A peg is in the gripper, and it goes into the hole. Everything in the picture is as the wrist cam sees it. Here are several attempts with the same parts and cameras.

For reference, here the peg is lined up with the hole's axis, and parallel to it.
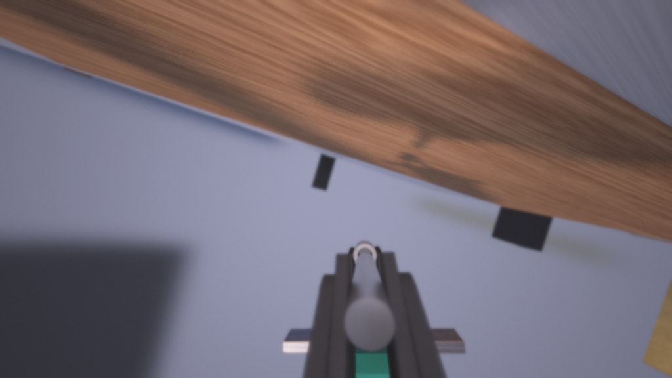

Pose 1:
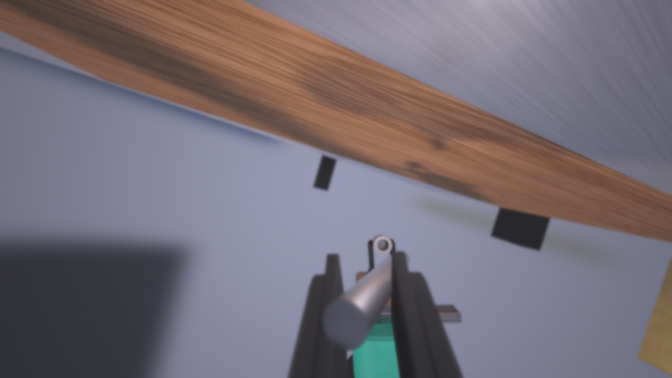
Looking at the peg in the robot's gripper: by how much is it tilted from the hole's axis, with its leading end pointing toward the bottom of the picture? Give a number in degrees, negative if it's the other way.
-2

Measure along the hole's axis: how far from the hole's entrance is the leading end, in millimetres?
Hard to tell from nearly end-on: about 47 to 63 mm. A look from the side would settle it.

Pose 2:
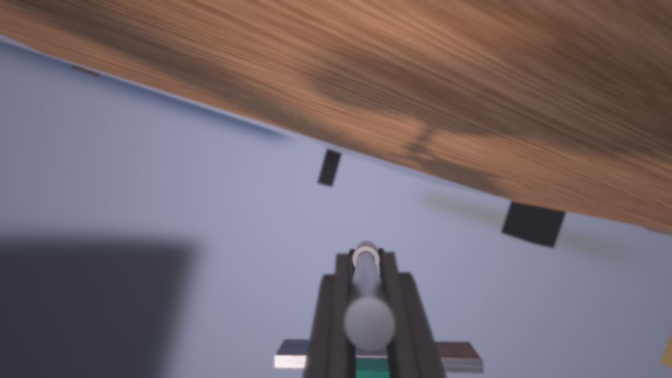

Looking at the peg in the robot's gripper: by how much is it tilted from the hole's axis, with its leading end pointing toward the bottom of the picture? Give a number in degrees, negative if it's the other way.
1

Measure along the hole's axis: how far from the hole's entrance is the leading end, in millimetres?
Hard to tell from nearly end-on: about 0 to 11 mm. A look from the side would settle it.
